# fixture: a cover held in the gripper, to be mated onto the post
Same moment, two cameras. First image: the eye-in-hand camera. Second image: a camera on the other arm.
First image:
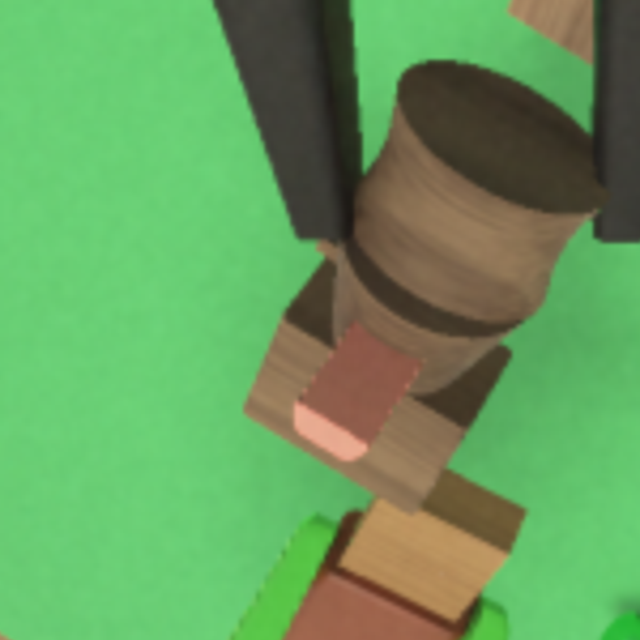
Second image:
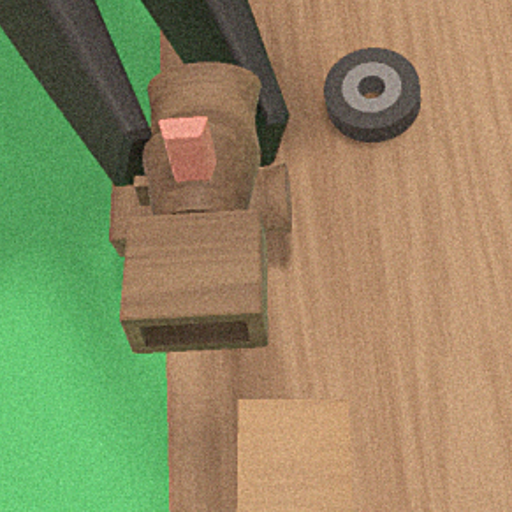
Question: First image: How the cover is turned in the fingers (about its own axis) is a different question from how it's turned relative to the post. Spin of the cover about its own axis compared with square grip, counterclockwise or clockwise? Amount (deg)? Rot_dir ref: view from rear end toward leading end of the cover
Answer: clockwise, 23 degrees
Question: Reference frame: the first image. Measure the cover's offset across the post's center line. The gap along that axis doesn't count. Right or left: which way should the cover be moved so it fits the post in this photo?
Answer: right
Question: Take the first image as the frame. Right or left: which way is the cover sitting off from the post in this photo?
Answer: left
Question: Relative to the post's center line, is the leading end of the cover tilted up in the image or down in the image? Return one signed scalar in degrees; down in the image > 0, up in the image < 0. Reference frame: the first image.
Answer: 4
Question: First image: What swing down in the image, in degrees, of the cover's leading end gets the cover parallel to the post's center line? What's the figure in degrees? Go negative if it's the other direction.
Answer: -4
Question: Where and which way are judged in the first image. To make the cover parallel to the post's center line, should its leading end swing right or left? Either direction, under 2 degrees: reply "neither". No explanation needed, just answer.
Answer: neither
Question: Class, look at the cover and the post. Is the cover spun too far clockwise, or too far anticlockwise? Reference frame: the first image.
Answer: clockwise
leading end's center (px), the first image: (351, 427)
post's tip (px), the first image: (456, 500)
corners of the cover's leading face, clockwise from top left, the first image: (292, 339), (458, 440), (412, 519), (238, 413)
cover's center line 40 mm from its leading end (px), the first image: (469, 203)
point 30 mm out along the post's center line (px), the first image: (544, 378)
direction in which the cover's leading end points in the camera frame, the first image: [-0.36, 0.62, 0.70]
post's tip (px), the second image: (292, 406)
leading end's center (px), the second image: (195, 334)
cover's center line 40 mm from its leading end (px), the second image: (202, 129)
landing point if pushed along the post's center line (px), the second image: (192, 398)
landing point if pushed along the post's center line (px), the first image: (329, 467)
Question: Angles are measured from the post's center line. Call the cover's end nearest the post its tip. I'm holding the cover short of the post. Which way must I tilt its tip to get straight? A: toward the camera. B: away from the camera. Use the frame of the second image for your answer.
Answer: B
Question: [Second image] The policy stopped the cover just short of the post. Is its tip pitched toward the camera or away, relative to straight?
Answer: Its tip is pitched toward the camera.
